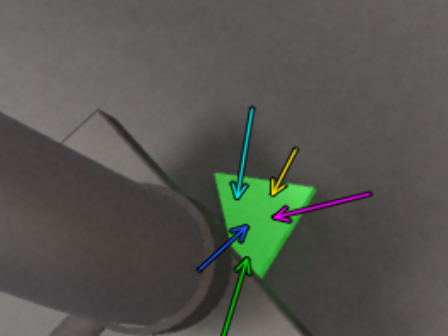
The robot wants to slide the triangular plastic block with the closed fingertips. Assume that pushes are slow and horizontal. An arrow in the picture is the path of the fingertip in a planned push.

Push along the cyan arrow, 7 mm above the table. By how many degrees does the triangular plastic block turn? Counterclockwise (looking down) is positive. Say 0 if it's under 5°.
21
